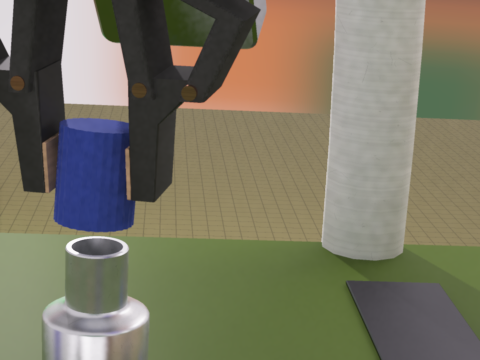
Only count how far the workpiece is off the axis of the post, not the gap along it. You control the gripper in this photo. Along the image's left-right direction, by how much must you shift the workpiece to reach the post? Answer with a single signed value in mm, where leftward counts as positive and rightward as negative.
-1.2 mm

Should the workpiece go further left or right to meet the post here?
right

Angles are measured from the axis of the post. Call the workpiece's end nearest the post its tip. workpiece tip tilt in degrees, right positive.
-3.2

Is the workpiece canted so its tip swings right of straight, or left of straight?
Left

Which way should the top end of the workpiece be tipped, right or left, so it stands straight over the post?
It should be tipped left.

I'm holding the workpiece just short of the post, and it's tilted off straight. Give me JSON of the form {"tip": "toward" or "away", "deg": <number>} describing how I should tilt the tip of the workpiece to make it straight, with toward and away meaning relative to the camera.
{"tip": "away", "deg": 2.5}

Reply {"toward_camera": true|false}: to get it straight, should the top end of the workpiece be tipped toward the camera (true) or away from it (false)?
{"toward_camera": true}
